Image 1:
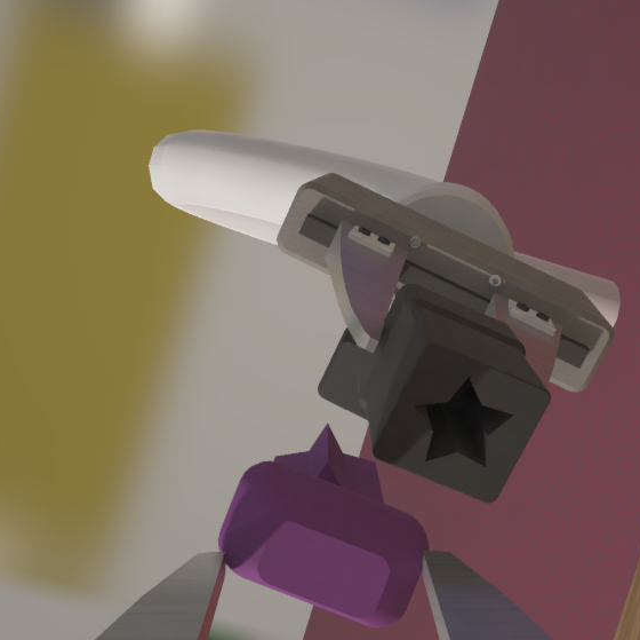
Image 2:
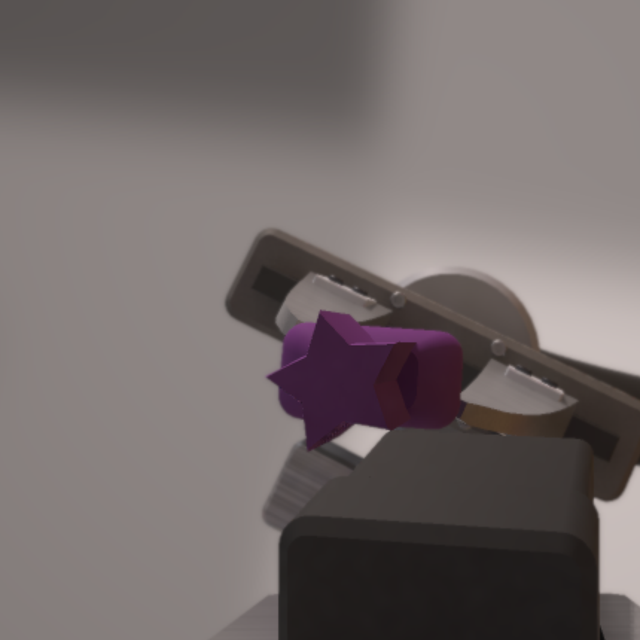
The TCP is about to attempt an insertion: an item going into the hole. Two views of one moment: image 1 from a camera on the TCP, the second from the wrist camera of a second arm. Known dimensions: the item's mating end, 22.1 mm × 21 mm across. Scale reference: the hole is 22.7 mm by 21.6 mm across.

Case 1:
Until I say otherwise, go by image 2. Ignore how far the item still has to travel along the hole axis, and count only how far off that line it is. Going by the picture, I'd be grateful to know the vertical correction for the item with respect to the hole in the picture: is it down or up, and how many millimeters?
Down, 21.0 mm
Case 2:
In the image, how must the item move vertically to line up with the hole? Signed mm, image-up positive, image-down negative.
-21.0 mm
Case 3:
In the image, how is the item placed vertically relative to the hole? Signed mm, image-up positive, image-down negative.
+21.0 mm
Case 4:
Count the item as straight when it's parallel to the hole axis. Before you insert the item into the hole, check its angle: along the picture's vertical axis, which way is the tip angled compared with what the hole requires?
Up
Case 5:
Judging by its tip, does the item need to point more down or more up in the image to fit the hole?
down
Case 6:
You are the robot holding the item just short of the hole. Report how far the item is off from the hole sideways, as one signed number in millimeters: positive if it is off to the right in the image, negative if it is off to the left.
-24.4 mm
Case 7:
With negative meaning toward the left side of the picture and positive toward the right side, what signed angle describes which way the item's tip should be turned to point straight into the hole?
-5°
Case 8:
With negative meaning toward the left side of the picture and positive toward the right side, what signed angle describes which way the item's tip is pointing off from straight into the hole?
+5°
